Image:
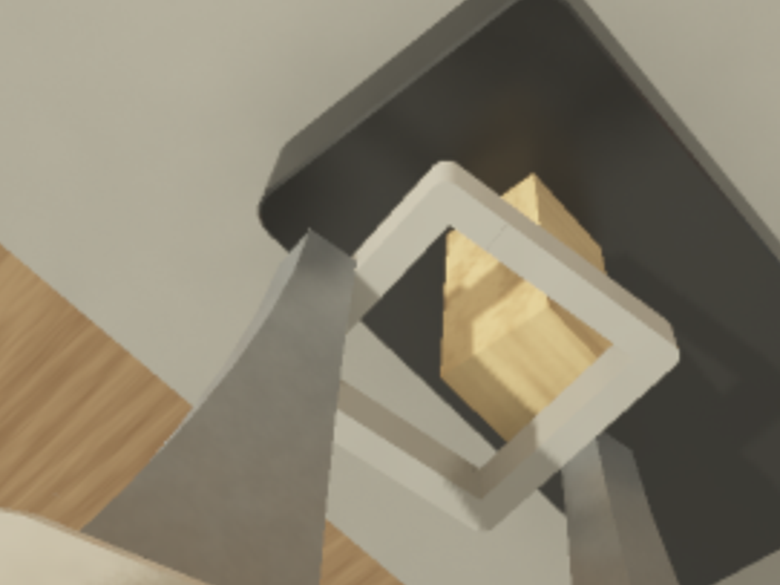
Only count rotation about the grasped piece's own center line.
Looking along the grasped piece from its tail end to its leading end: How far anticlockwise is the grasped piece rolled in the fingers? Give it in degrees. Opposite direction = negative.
0.0
